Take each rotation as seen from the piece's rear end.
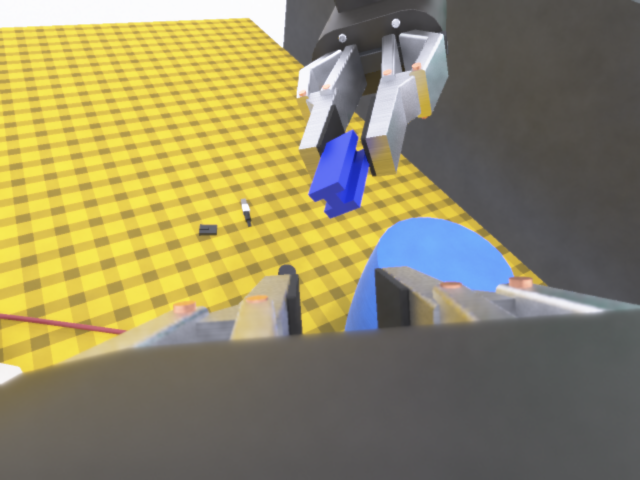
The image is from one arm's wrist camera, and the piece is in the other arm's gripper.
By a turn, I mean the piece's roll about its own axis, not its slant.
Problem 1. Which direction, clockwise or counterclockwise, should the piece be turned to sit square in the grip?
Counterclockwise
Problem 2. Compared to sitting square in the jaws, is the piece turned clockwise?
Yes
